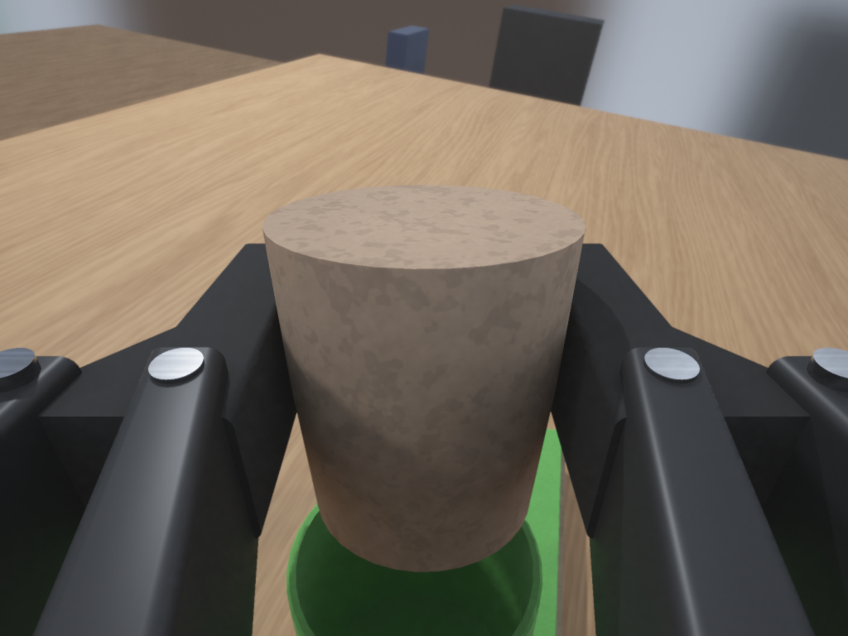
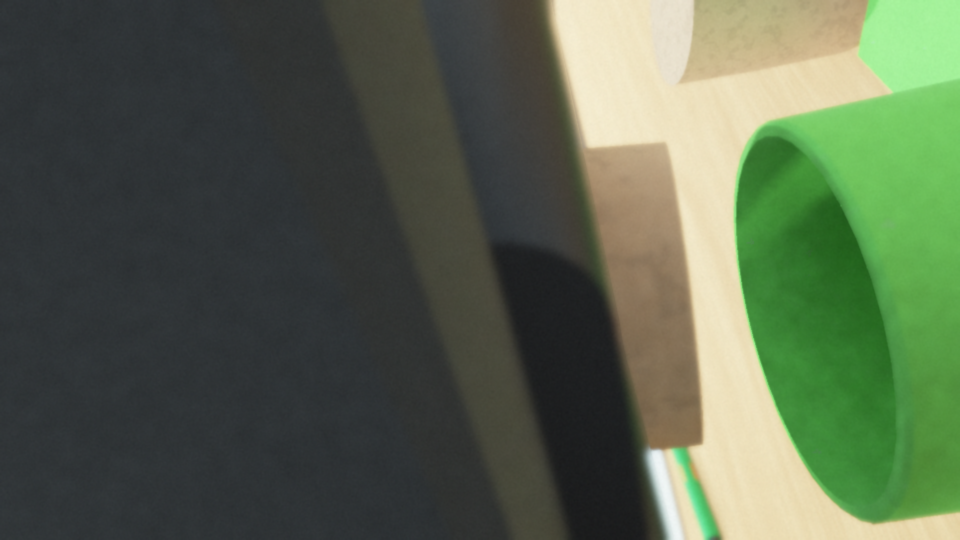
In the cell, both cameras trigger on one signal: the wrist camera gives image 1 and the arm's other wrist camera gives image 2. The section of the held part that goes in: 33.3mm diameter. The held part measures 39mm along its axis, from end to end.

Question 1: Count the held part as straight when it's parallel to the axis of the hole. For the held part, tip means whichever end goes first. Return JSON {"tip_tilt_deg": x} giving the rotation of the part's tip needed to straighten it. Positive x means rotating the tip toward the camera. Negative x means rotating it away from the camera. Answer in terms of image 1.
{"tip_tilt_deg": -8}
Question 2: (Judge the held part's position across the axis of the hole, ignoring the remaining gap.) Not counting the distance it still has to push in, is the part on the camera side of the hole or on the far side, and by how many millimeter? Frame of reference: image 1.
On the far side, 5.2 mm.
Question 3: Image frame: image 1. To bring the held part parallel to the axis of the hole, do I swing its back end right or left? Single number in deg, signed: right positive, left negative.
0
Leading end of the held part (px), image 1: (423, 483)
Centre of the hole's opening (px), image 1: (414, 555)
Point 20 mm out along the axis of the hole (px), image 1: (413, 458)
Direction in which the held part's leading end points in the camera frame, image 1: [0.00, 0.91, 0.42]
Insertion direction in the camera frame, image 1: [0.00, 0.84, 0.55]
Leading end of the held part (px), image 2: (681, 291)
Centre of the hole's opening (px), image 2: (796, 316)
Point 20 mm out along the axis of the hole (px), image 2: (582, 354)
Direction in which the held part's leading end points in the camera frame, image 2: [0.96, -0.11, -0.25]
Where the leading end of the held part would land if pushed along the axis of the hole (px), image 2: (774, 273)
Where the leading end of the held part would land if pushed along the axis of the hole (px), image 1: (423, 523)
